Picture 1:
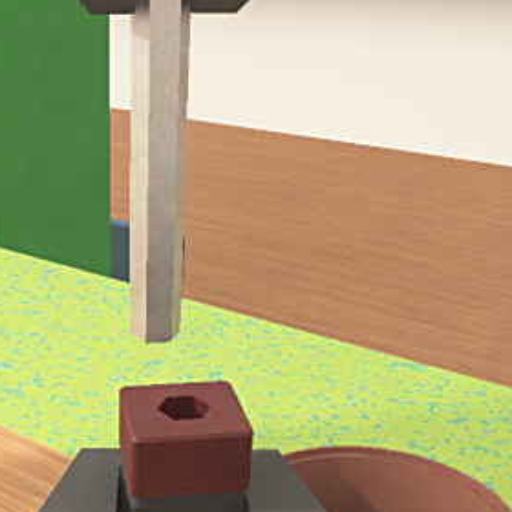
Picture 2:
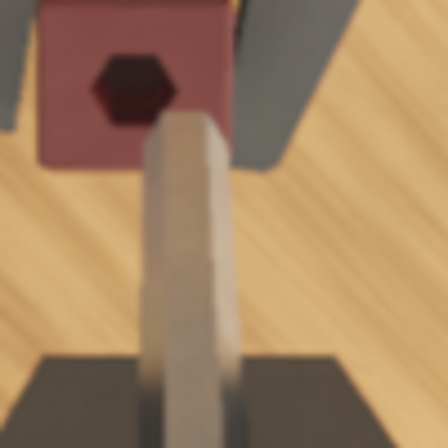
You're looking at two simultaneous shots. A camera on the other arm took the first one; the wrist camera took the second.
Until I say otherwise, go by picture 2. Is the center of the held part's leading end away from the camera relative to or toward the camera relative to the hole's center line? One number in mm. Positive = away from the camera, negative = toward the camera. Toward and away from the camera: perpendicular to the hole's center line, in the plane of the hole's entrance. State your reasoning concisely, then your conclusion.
Picture 2: tip at (184, 144), hole at (133, 90)
Picture 1: tip at (155, 334), hole at (183, 407)
Let g be the gap along the axis, d the offset away from picture 2's camera, and s the offset to the right in picture 2
s ≈ 3.7 mm
In picture 2 it looks 3.6 mm out along the axis: 0.36 g + 0.93 d - 0.03 s = 3.6
In picture 1 it looks 8.3 mm out along the axis: 0.87 g + 0.48 d - 0.1 s = 8.3
Solving: g = 9.9 mm, d = 0.2 mm
Final answer: 0.2
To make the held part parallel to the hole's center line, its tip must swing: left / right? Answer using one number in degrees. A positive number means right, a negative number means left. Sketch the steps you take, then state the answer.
Tip at (184, 144)
30 mm back along its center line: (189, 344)
If it were straight, that would be at (189, 344)
The difference has a component of 0.0 px left
At about 17.26 px/mm, that's 0.0 / 17.26 = 0.0 mm
Its back end leans asin(0.0 / 30) = 0° that way
Final answer: 0
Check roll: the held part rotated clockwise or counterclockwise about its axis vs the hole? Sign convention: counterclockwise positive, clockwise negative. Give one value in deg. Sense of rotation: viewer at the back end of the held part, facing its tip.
0
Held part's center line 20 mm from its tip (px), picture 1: (158, 159)
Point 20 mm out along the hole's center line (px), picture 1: (189, 249)
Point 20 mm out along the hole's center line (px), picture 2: (130, 201)
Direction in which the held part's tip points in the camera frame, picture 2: [-0.02, -0.42, 0.91]
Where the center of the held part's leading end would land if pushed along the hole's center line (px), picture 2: (183, 92)
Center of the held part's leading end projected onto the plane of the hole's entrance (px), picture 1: (153, 409)
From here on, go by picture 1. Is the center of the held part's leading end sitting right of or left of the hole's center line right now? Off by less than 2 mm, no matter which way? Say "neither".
Left
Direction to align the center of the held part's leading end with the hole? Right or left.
Right
